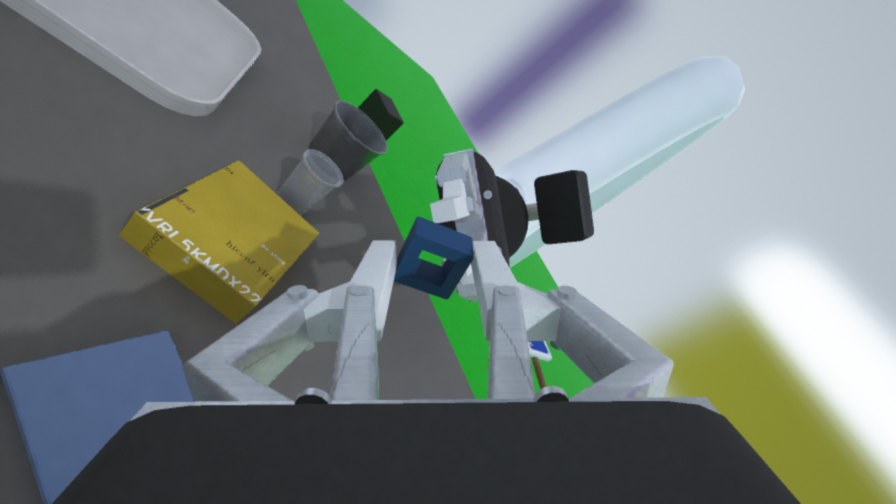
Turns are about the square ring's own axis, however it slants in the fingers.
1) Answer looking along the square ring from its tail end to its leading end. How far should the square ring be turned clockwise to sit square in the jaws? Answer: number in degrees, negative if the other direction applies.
-23.1
